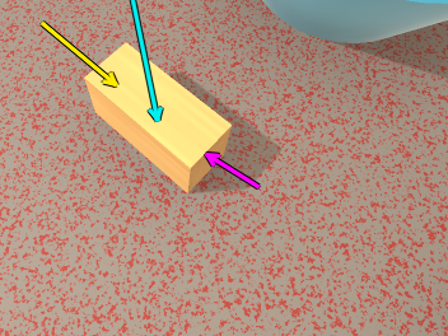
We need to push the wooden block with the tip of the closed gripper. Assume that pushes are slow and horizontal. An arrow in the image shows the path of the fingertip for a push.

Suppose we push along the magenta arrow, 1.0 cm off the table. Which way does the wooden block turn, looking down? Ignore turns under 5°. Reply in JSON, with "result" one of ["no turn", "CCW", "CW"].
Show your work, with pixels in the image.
The push goes from (257, 186) to (207, 154).
In the image, it goes mostly left.
The center of mass is at (157, 118). Projected to the push's height, it's at (157, 123).
The push's line passes through the center of mass.
Pushing left, through the center of mass, slides it with almost no turn.
Answer: {"result": "no turn"}
